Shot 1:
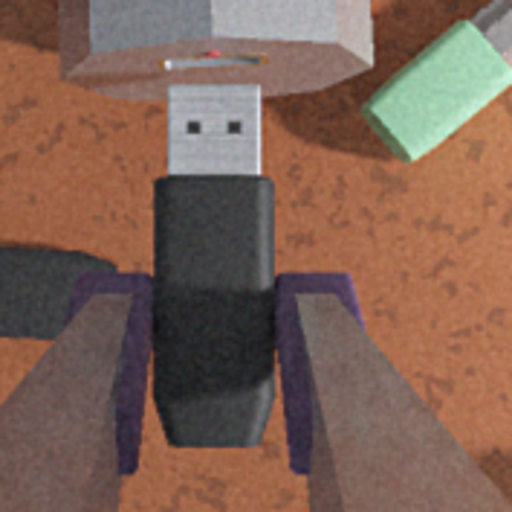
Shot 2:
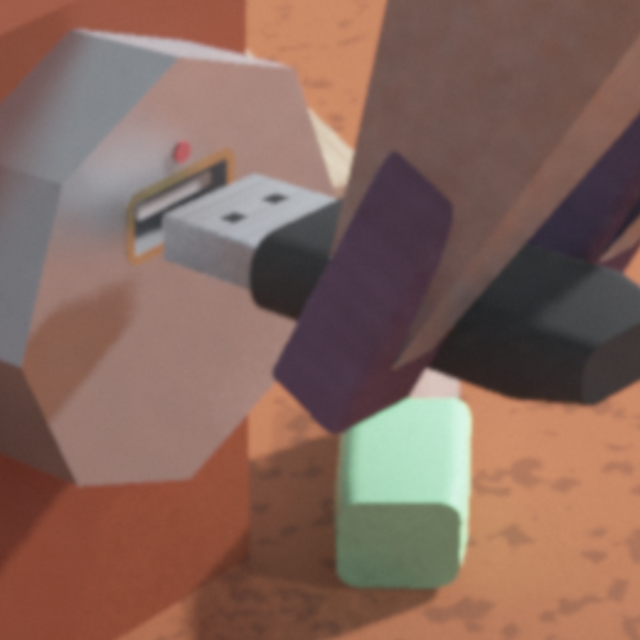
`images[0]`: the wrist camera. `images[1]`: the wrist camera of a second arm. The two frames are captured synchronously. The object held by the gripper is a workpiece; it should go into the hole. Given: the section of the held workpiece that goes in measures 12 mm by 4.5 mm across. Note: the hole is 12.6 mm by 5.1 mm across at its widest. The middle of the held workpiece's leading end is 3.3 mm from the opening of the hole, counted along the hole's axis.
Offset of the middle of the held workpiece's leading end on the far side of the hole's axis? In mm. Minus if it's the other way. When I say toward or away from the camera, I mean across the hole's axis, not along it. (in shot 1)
0.2
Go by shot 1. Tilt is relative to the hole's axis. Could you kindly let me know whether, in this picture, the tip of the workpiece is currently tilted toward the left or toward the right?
The tip is tilted toward the right.
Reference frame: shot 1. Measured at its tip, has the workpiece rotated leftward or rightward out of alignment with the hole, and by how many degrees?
Rightward, 2°
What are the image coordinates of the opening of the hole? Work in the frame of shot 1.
x=212, y=62
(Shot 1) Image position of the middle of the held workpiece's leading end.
x=214, y=87
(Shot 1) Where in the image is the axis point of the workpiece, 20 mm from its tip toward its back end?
x=214, y=240
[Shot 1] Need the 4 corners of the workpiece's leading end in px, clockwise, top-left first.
x=167, y=83, x=260, y=83, x=258, y=90, x=169, y=90
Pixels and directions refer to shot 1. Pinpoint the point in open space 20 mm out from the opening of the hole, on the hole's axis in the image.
x=219, y=214
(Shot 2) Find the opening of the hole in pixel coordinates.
x=181, y=206
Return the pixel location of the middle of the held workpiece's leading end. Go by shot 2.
x=208, y=216
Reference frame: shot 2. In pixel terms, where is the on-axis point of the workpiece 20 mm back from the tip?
x=377, y=272
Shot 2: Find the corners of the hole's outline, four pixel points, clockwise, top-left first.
x=133, y=204, x=227, y=156, x=227, y=207, x=135, y=256
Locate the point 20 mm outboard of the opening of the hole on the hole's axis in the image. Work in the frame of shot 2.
x=353, y=258
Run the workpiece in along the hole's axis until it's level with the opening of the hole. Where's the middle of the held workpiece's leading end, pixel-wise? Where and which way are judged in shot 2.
x=181, y=208
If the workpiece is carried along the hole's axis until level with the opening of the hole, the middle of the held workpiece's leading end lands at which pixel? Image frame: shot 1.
x=213, y=62
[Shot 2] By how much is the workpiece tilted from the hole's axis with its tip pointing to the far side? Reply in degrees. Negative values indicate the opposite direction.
2
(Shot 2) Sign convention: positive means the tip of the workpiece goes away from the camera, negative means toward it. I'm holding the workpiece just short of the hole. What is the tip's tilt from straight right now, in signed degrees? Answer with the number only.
2
